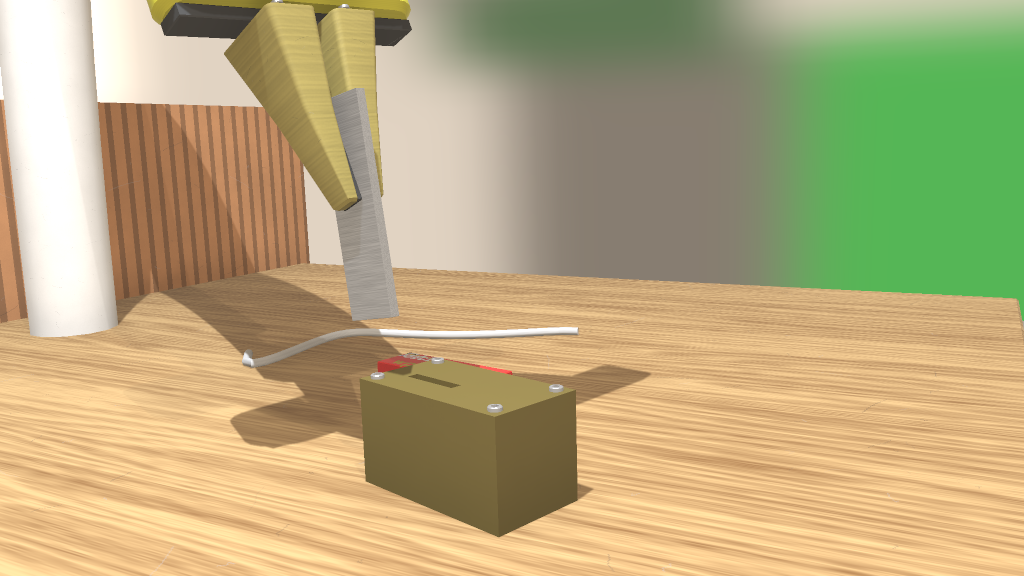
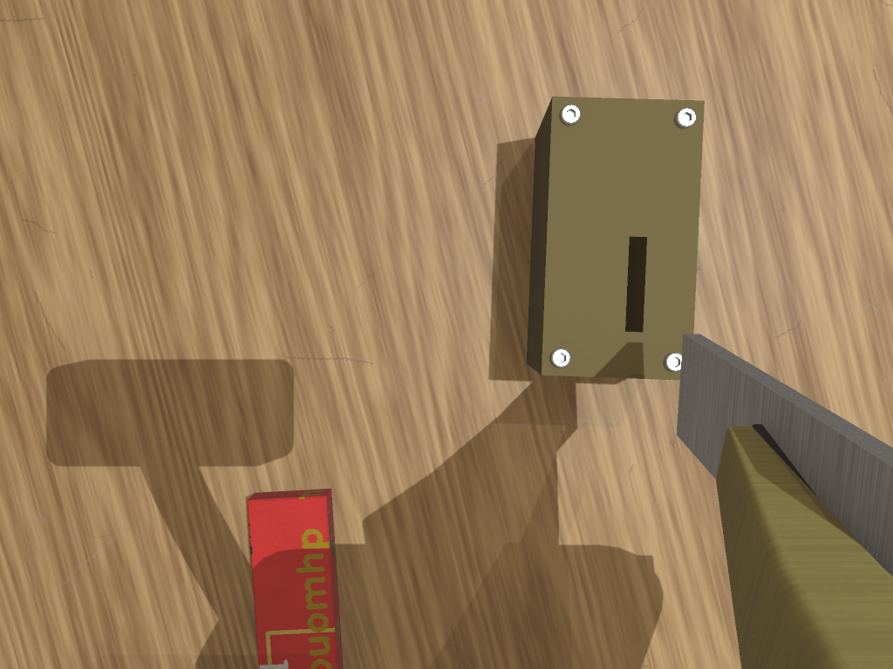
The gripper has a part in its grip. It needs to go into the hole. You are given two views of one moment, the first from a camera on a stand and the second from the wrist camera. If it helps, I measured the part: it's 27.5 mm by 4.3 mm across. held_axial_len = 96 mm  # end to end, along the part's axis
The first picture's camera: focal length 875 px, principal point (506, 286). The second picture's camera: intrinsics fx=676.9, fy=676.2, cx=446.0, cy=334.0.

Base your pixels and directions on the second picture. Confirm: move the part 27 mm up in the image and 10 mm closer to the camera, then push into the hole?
Not yet. Swing the part's tail end 9.8 degrees up in the image, pivoting on its tip. Then make that move, and slide it straight in.
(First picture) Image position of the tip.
(375, 318)
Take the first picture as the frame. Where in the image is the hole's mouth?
(433, 380)
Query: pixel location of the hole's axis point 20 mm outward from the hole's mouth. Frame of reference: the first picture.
(431, 334)
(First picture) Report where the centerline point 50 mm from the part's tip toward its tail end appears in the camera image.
(357, 203)
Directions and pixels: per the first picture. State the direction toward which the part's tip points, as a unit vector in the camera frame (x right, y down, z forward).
[0.15, 0.99, 0.04]
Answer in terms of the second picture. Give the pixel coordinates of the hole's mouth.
(636, 284)
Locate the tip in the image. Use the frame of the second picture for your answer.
(687, 384)
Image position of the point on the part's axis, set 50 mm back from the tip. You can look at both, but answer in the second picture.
(771, 456)
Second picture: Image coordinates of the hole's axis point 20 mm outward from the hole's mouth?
(655, 281)
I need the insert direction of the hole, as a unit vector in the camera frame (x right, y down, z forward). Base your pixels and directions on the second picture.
[0.02, -0.03, 1.00]
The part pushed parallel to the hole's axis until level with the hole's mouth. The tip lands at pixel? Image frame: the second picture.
(660, 376)
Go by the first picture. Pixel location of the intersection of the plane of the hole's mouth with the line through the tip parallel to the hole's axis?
(378, 374)
